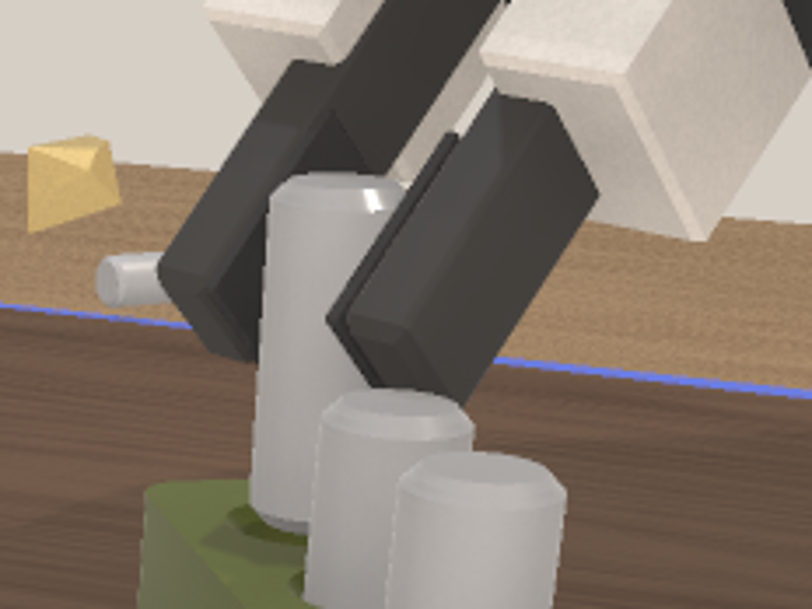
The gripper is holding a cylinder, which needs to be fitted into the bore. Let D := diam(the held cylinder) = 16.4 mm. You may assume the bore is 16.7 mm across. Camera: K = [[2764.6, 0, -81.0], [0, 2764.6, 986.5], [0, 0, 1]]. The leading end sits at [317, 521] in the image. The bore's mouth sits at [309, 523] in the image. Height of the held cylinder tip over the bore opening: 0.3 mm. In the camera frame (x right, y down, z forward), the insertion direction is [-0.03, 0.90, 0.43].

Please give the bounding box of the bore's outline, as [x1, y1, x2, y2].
[240, 504, 380, 543]
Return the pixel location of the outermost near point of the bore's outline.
[308, 542]
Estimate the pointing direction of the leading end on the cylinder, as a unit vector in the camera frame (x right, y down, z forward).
[-0.02, 0.91, 0.41]
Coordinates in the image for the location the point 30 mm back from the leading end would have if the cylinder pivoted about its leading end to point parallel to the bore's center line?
[342, 264]
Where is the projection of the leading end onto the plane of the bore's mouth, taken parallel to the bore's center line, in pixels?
[317, 524]
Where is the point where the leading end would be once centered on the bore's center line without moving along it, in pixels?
[310, 520]
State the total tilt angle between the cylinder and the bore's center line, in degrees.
1°
